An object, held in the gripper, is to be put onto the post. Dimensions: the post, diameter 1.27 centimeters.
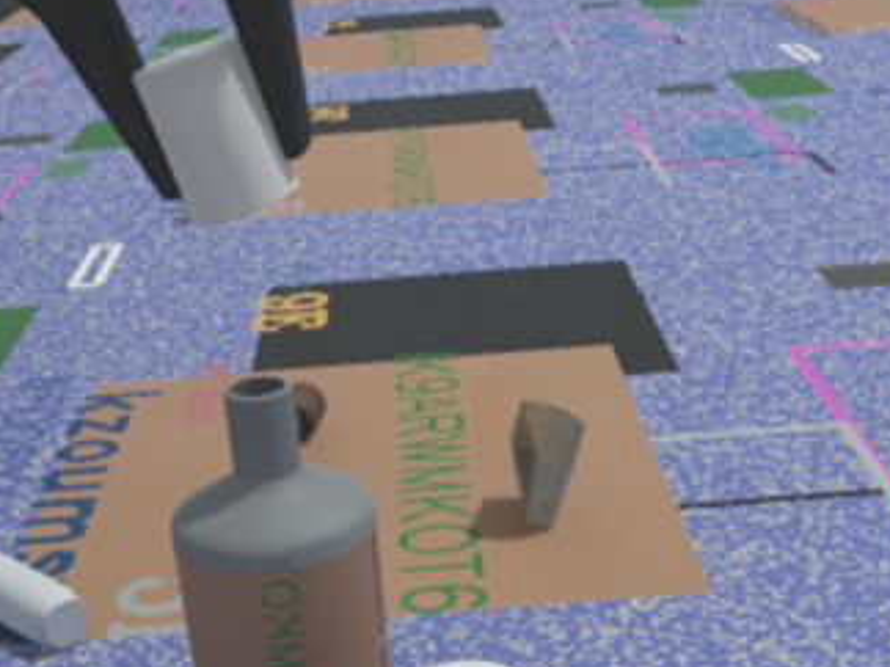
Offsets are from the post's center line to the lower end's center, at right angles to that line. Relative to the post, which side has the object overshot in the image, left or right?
Right

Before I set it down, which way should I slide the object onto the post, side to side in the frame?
Left

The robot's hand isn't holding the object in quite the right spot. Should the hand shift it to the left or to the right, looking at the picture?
It should shift it to the left.

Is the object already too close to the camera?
No

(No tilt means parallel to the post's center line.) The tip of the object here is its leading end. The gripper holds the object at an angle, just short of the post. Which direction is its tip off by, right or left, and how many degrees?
Right, 15 degrees
